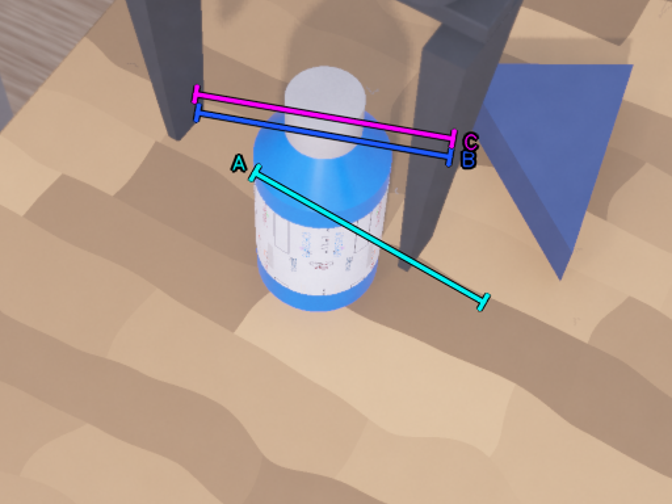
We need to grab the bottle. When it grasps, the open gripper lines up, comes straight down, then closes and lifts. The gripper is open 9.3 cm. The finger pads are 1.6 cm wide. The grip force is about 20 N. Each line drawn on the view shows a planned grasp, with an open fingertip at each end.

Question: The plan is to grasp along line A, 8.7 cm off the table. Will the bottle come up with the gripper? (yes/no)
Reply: no
